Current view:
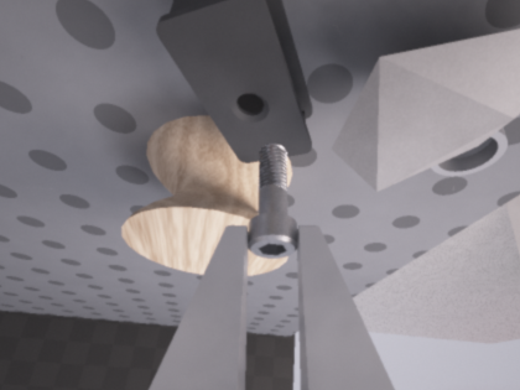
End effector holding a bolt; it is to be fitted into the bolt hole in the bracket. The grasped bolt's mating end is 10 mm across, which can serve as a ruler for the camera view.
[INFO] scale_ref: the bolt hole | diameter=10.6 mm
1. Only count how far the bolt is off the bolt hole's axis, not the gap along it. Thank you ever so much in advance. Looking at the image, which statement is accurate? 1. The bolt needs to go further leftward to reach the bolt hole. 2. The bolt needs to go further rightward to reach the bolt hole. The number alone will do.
1
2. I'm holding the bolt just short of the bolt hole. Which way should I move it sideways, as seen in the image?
Left.
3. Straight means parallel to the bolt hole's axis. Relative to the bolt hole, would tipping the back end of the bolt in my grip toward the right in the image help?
No
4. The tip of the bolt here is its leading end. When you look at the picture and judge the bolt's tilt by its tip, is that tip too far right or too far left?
The tip is too far left.
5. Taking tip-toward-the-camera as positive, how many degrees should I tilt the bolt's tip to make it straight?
2 degrees
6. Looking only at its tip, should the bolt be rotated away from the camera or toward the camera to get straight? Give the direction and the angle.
Toward the camera, 2°
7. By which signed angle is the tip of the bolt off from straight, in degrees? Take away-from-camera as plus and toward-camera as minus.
+2°
